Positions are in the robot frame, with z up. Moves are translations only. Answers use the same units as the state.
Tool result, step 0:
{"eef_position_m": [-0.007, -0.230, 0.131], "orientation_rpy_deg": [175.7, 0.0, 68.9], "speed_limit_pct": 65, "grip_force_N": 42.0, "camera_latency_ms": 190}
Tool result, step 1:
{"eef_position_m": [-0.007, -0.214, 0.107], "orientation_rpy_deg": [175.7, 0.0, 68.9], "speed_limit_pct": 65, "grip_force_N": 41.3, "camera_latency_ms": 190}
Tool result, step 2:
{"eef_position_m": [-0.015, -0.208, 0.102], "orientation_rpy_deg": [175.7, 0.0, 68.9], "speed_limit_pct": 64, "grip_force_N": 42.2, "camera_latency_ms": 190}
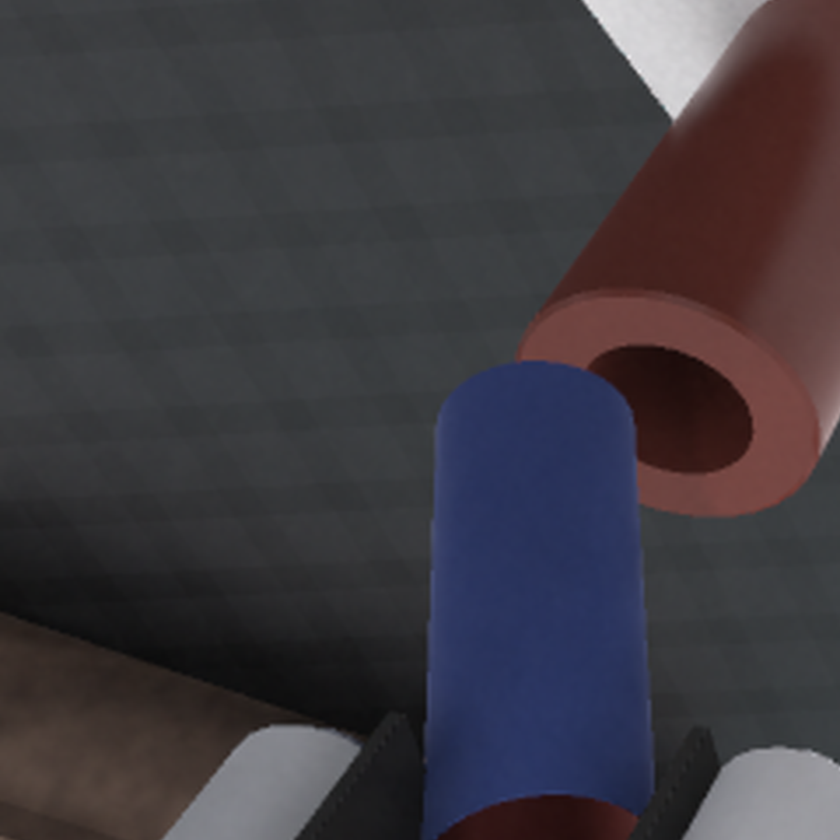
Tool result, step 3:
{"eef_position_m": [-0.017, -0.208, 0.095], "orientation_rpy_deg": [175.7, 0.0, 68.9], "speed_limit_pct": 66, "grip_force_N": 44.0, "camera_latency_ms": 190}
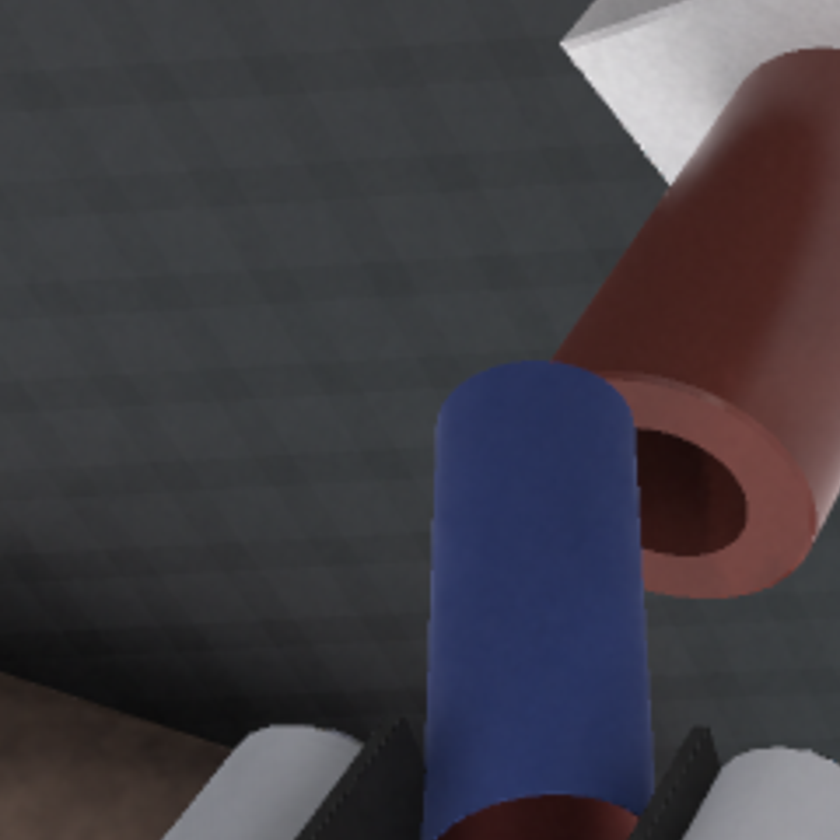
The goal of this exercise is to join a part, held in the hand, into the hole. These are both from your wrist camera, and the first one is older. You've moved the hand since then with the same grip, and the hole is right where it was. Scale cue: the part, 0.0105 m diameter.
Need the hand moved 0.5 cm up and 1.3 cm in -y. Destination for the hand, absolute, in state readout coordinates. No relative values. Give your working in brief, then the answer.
Now at [-0.017, -0.208, 0.095]
Move by [0.000, -0.013, 0.005]
x: -0.017 + 0.000 = -0.017
y: -0.208 - 0.013 = -0.221
z: 0.095 + 0.005 = 0.100
Final answer: [-0.017, -0.221, 0.100]
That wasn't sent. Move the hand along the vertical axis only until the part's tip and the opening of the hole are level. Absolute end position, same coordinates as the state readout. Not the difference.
[-0.017, -0.208, 0.087]
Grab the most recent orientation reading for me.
[175.7, 0.0, 68.9]
